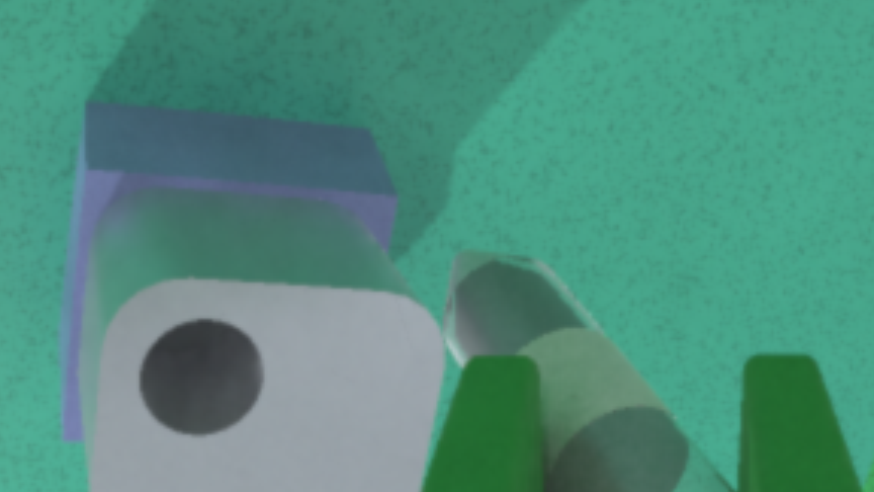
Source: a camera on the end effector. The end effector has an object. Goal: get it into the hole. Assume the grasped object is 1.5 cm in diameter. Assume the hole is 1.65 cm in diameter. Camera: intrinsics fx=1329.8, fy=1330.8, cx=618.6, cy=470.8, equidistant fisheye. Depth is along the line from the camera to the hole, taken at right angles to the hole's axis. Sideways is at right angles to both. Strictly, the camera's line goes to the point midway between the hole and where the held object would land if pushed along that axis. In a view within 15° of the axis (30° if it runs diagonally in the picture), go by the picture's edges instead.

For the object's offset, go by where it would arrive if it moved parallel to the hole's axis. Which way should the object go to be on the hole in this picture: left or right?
left

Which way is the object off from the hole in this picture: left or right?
right

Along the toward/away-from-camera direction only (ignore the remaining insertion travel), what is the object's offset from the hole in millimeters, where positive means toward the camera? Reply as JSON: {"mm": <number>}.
{"mm": 0.8}

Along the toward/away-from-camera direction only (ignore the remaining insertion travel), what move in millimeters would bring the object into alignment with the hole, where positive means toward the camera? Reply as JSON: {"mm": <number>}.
{"mm": -0.8}

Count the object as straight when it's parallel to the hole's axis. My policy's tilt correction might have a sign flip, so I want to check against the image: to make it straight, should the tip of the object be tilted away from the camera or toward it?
The tip should be tilted away from the camera.
